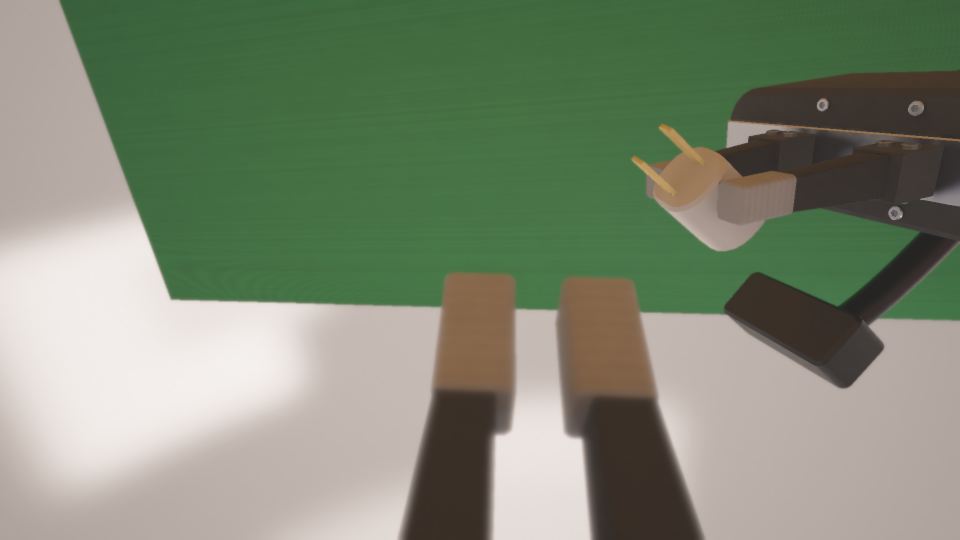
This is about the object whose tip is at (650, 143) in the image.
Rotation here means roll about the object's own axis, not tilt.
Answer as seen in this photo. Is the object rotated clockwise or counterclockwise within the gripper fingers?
Clockwise
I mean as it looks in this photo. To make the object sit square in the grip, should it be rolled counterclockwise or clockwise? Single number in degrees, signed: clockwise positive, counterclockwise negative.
-10.2
